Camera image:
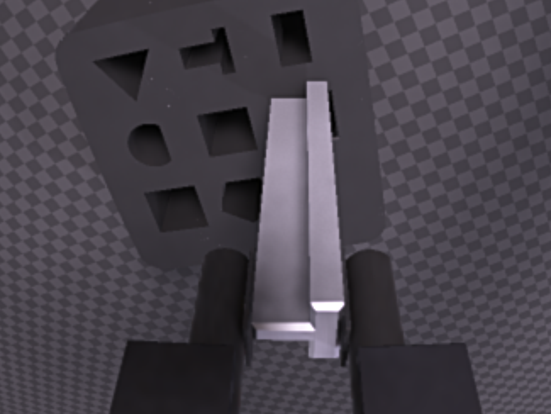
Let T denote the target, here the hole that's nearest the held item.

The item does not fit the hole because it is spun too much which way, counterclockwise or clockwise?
clockwise
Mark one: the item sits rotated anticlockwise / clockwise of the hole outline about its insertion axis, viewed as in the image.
clockwise
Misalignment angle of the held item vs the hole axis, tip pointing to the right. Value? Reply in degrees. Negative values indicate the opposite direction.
1.0
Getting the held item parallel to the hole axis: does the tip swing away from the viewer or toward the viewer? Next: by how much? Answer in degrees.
0.1° away
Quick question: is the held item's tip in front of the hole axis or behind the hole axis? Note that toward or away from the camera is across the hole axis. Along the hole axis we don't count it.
In front
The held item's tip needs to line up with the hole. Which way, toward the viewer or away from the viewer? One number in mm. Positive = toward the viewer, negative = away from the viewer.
-10
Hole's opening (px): (307, 119)
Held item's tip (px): (298, 103)
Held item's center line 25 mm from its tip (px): (298, 139)
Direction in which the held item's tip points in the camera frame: [0.00, -0.57, 0.82]
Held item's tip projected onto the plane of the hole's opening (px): (298, 98)
